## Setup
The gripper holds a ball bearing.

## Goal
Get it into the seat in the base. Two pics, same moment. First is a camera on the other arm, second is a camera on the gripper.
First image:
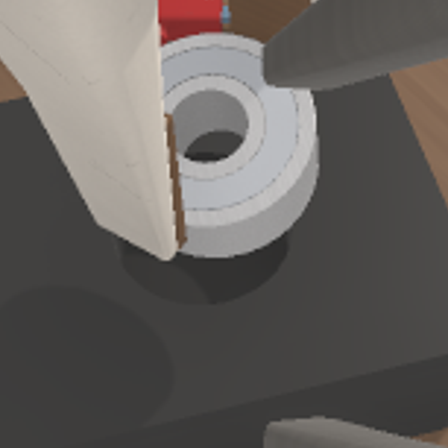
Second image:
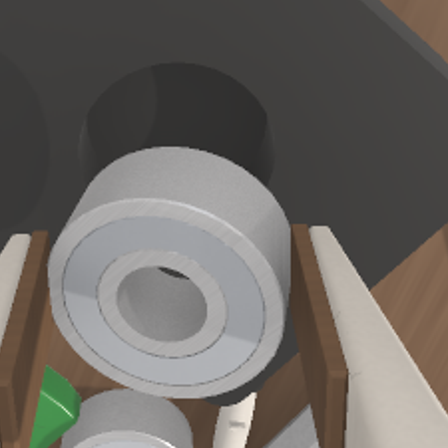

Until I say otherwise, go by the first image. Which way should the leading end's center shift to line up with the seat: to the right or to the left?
left

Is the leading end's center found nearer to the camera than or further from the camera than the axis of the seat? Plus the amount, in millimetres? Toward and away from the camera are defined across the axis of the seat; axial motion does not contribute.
nearer, 2.1 mm

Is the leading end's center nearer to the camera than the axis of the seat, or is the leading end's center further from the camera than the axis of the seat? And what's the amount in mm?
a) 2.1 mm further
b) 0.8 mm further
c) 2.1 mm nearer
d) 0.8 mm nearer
c

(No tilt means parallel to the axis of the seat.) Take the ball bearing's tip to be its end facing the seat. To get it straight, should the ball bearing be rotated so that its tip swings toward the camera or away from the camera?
Toward the camera

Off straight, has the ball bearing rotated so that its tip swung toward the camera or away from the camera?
Away from the camera

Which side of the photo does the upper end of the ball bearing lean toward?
The left.
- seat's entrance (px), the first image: (202, 225)
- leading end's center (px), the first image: (218, 164)
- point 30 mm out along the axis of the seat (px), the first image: (193, 126)
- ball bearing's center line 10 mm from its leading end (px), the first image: (211, 138)
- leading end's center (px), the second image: (182, 244)
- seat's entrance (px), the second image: (177, 154)
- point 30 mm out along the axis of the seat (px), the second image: (178, 249)
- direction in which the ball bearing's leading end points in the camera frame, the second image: [0.21, -0.40, 0.89]
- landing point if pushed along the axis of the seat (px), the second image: (181, 175)
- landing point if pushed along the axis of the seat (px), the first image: (223, 233)
